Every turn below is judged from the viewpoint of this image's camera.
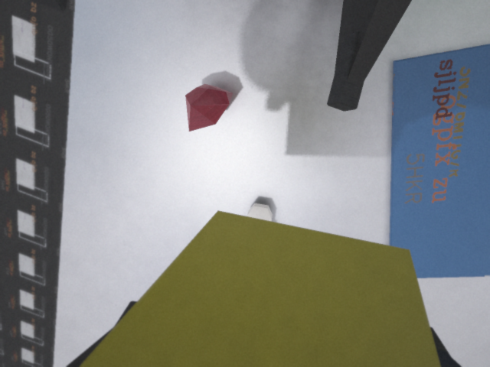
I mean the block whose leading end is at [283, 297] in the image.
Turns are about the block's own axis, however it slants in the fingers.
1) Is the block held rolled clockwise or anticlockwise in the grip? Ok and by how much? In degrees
Clockwise, 14.3°

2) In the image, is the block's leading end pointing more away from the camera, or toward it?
Toward
